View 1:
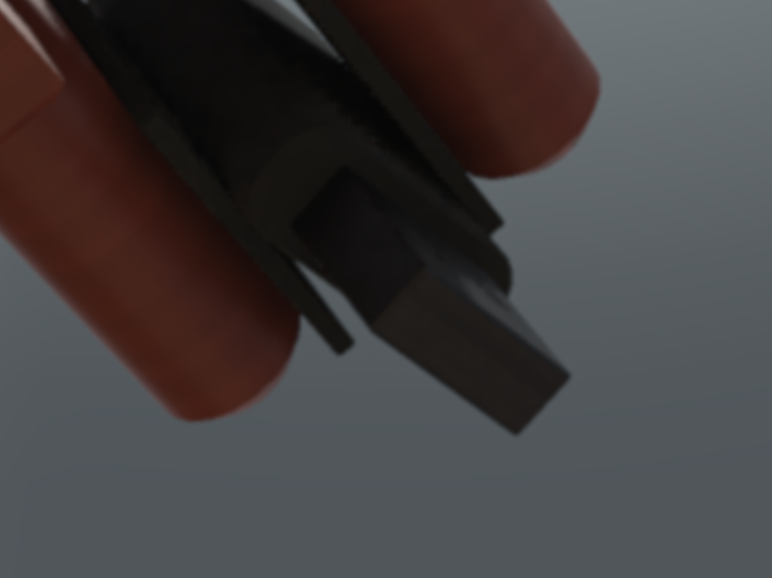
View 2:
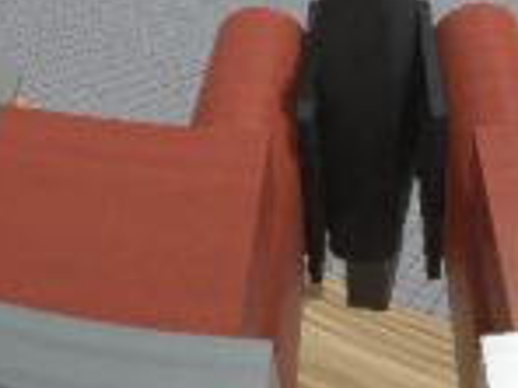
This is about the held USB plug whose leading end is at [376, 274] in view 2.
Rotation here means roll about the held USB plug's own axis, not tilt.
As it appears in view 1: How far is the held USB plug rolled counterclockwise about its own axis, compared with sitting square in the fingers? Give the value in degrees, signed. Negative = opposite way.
11

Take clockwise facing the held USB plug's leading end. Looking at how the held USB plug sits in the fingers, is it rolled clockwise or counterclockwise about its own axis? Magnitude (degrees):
counterclockwise, 11°

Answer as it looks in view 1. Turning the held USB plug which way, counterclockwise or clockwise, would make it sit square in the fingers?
clockwise

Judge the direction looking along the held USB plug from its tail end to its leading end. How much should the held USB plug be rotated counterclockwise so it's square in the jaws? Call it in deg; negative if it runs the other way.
11
